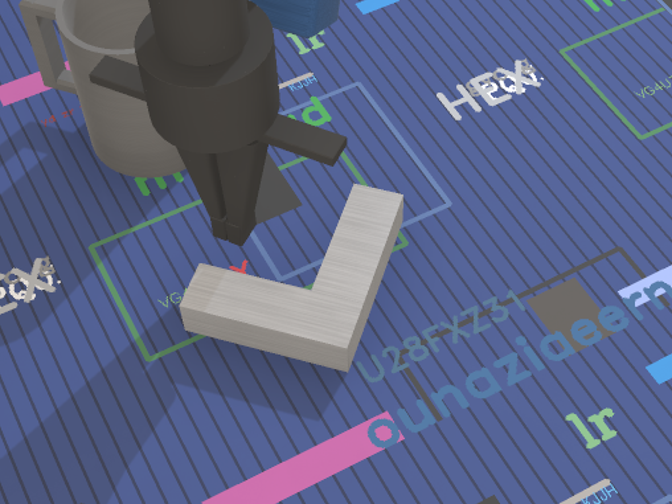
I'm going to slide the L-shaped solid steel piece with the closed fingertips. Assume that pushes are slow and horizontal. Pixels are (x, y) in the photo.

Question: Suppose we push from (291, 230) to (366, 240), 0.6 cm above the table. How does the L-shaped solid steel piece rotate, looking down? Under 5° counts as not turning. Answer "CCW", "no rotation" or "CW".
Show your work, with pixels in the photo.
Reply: In the photo, it goes mostly right.
The center of mass is at (312, 287). Projected to the push's height, it's at (313, 293).
The push's line passes above the center of mass.
Pushing right, above the center of mass, turns it clockwise.
Answer: CW
